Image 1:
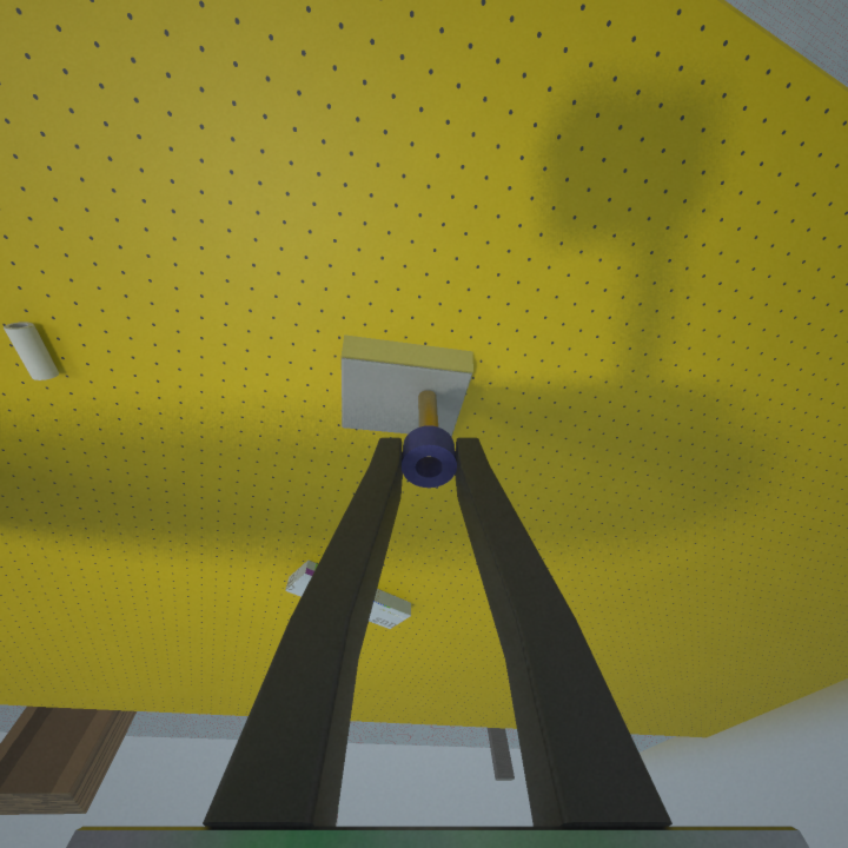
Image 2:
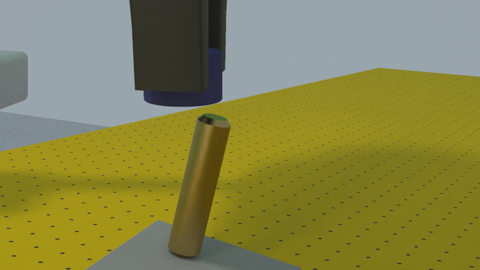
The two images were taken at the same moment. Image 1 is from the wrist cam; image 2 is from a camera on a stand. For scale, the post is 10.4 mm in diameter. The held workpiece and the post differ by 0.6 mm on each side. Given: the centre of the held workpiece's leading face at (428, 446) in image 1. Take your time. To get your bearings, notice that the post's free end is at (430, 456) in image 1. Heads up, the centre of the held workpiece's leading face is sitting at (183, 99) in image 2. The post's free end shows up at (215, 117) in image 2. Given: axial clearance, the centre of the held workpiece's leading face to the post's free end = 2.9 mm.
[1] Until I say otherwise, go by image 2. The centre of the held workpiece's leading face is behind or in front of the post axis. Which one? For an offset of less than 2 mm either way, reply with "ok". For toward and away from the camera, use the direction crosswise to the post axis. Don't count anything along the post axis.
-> ok

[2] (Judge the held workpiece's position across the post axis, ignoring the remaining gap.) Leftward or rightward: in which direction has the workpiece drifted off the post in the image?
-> Leftward

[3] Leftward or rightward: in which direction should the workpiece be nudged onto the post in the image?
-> Rightward

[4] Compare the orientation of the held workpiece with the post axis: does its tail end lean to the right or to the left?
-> left

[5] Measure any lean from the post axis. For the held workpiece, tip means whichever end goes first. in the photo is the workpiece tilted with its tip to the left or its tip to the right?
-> right

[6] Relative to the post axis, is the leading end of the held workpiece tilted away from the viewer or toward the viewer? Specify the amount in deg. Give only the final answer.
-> 0°
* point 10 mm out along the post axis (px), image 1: (430, 473)
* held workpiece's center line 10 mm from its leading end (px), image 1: (428, 460)
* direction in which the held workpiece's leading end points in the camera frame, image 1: [0.00, -0.54, 0.84]
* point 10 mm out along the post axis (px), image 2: (223, 84)
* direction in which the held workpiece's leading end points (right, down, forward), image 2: [-0.01, 0.97, 0.23]
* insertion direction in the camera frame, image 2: [-0.23, 0.95, 0.22]
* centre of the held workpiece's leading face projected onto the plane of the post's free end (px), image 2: (181, 108)
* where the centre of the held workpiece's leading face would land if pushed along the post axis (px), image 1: (428, 442)
